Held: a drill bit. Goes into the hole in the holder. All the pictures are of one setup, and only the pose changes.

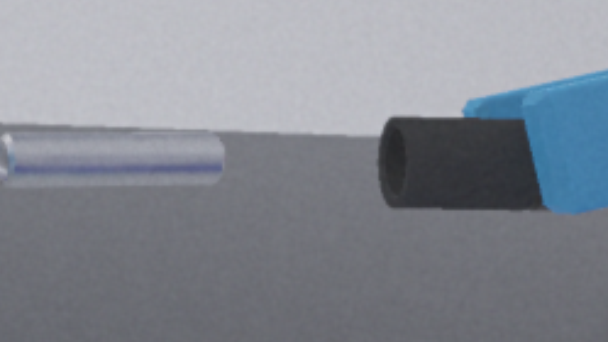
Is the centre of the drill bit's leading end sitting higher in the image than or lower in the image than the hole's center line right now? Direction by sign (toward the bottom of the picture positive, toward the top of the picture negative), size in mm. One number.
0
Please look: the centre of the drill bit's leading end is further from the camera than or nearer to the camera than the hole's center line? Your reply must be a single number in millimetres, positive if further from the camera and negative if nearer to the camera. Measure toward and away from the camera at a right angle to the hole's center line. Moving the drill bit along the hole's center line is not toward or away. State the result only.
-2
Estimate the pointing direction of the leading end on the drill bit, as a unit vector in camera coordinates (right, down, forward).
[0.95, 0.00, 0.30]

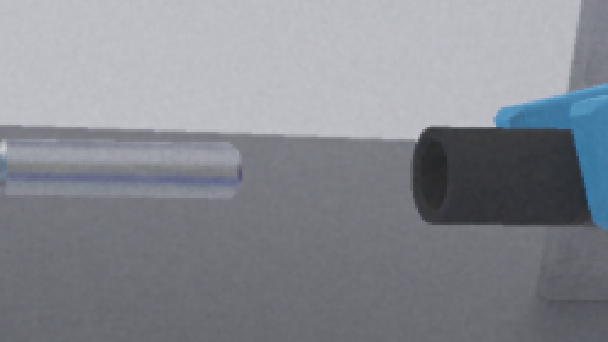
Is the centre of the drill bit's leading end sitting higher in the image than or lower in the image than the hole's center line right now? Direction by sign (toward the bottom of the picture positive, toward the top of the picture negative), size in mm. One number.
0
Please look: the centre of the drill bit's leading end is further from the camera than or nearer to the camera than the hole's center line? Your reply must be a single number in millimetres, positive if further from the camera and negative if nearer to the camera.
0
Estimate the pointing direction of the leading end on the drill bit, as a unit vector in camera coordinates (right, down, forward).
[0.99, 0.02, 0.10]

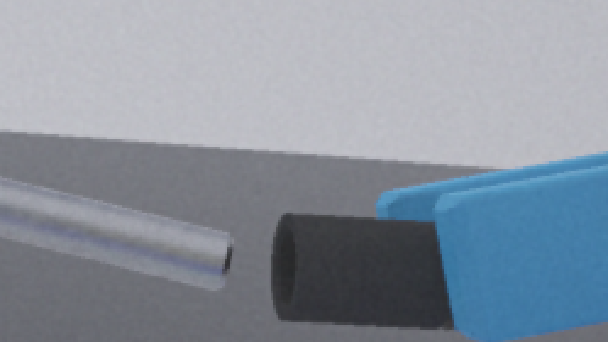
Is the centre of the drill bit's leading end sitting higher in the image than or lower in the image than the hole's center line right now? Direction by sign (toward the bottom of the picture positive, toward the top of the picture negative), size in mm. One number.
0
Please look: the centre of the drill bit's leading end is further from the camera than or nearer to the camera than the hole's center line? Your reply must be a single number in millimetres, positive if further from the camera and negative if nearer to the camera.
2
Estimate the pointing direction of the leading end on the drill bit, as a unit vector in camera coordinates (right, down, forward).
[0.96, 0.23, -0.14]

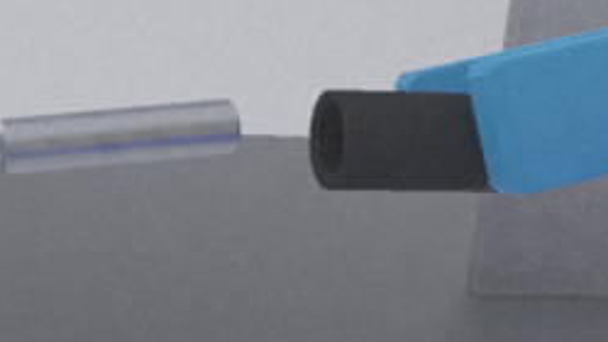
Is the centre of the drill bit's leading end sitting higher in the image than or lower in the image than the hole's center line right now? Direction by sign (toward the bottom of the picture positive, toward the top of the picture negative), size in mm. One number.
-2
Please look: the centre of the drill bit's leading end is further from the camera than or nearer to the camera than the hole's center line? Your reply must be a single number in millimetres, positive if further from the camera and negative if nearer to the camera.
4
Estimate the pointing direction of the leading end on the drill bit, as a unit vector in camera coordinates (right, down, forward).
[0.99, -0.09, 0.09]

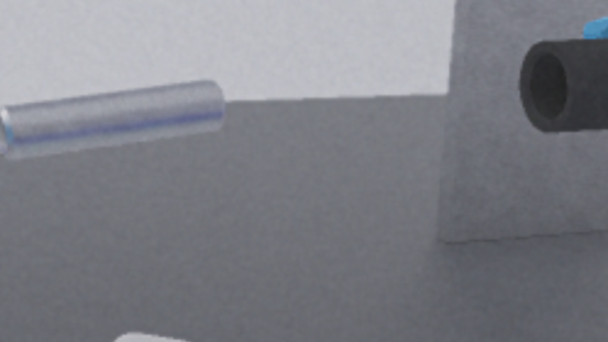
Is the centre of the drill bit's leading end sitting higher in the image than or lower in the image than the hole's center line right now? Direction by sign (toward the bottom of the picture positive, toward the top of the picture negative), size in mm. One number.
0
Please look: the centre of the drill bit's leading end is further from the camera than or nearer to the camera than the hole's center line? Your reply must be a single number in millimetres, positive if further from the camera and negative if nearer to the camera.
3
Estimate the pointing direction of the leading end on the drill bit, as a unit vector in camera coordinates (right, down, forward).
[0.96, -0.13, 0.26]

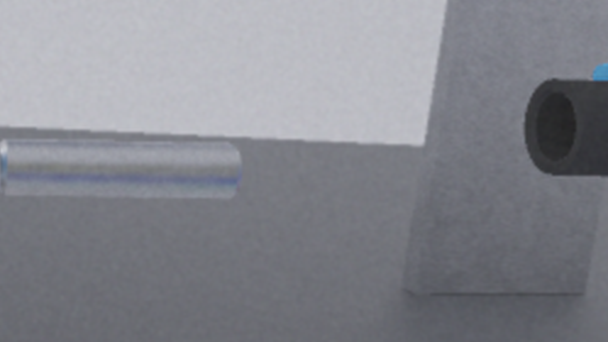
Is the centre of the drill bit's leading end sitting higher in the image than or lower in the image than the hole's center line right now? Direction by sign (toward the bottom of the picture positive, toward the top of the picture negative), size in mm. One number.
7
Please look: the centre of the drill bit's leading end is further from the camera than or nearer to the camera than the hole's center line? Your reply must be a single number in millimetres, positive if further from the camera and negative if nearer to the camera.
3
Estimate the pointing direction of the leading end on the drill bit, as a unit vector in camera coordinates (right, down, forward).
[0.99, 0.02, 0.10]

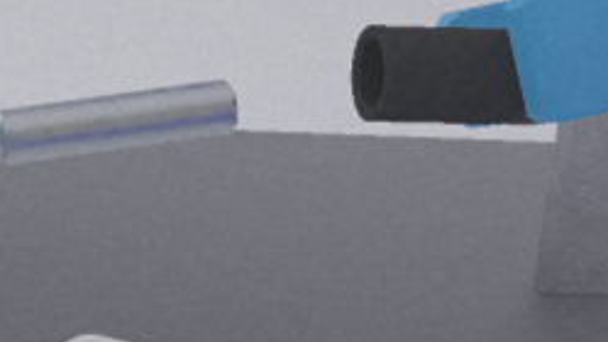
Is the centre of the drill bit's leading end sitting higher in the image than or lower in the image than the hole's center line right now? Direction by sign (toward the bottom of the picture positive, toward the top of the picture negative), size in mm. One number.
5
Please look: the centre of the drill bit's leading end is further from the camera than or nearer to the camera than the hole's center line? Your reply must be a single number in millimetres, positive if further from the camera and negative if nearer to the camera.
-1
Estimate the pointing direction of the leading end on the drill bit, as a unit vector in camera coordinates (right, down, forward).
[0.99, -0.14, 0.11]

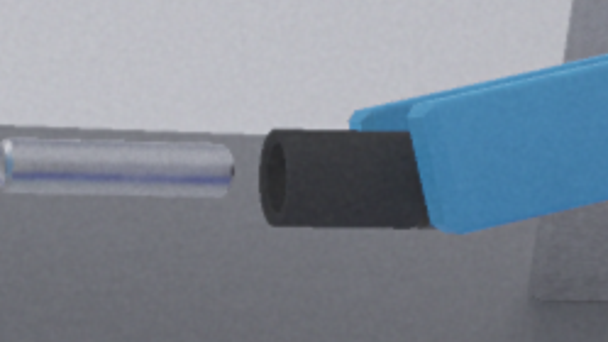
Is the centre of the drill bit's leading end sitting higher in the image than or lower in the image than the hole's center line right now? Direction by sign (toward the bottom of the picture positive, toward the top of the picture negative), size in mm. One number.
-1
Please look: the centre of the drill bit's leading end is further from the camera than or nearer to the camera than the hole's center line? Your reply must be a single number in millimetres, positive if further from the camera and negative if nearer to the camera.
5
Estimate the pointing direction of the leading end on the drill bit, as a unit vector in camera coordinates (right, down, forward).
[0.98, 0.03, 0.21]
